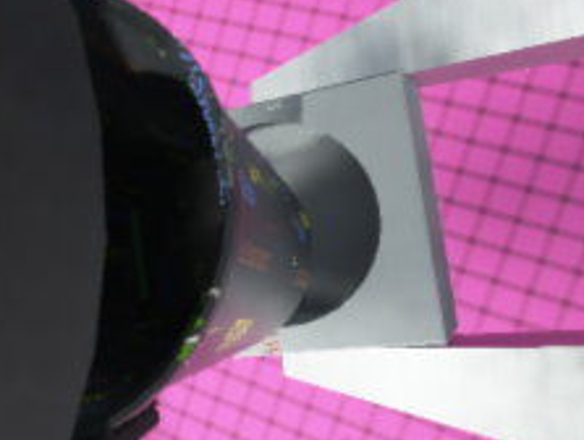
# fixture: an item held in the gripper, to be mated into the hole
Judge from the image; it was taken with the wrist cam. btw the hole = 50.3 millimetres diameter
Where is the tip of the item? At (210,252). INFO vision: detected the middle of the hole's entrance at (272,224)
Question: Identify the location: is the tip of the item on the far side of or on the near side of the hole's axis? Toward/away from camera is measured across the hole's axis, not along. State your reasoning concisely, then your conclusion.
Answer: Tip at (210,252), hole at (272,224)
Gap along the axis ≈ 23.1 mm
Pushed straight in, it lands at (243,249)
Its miss has a component of 30.1 px to the far side
Scale that way ≈ 3.96 px/mm
Offset = 30.1 / 3.96 = 7.6 mm
Final answer: Far side
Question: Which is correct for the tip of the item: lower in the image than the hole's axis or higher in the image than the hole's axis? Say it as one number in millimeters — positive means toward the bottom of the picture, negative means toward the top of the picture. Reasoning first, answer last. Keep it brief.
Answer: Tip at (210,252), hole at (272,224)
Gap along the axis ≈ 23.1 mm
Pushed straight in, it lands at (243,249)
Its miss has a component of 22.6 px toward the bottom of the picture
Scale that way ≈ 4.05 px/mm
Offset = 22.6 / 4.05 = 5.6 mm
Final answer: 5.6
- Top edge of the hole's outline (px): (263,122)
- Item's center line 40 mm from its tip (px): (132,236)
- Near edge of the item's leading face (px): (312,246)
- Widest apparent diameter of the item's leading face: 200 px
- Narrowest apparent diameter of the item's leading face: 189 px
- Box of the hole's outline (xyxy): [177, 122, 380, 326]
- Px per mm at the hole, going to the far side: 4.0
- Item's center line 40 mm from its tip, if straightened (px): (131,261)
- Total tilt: 7 degrees
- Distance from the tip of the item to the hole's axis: 9.4 mm
